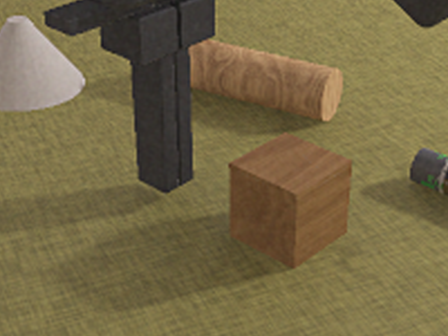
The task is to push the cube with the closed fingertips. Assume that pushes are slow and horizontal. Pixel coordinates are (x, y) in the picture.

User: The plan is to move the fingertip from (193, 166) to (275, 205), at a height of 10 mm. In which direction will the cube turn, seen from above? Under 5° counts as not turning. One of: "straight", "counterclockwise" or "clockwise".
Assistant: straight

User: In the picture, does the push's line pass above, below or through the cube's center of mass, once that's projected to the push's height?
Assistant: Through it

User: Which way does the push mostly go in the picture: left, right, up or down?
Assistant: right
